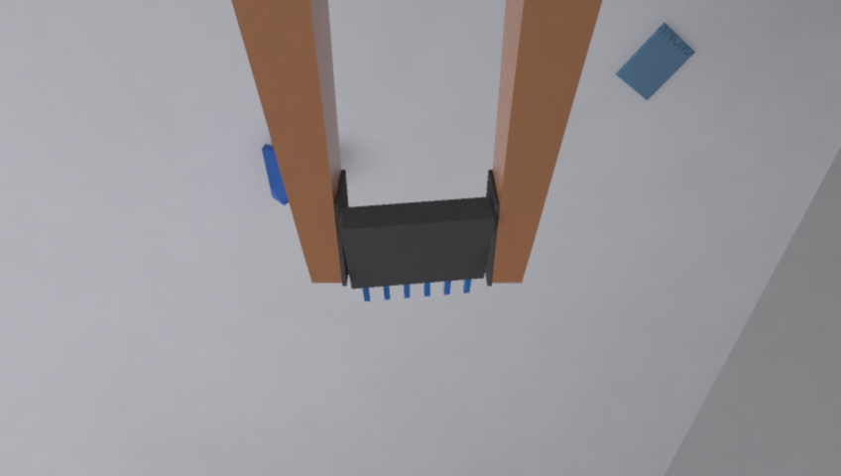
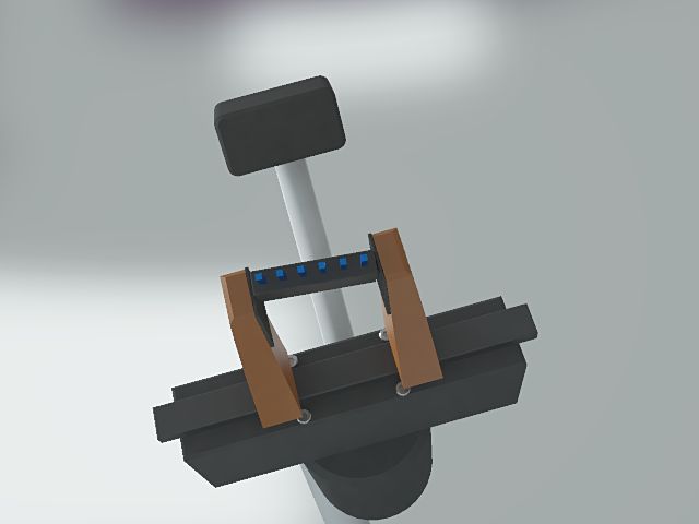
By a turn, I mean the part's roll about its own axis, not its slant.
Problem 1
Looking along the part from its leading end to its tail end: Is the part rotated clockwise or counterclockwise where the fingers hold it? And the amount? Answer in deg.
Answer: clockwise, 5.3°

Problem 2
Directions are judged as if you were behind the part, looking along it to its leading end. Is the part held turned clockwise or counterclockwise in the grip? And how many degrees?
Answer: counterclockwise, 5.3°

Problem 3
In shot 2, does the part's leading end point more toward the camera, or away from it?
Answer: toward

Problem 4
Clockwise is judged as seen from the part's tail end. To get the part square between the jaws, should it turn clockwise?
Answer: yes

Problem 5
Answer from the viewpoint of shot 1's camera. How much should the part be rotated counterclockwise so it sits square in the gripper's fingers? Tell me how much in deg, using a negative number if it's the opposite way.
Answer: -5.3
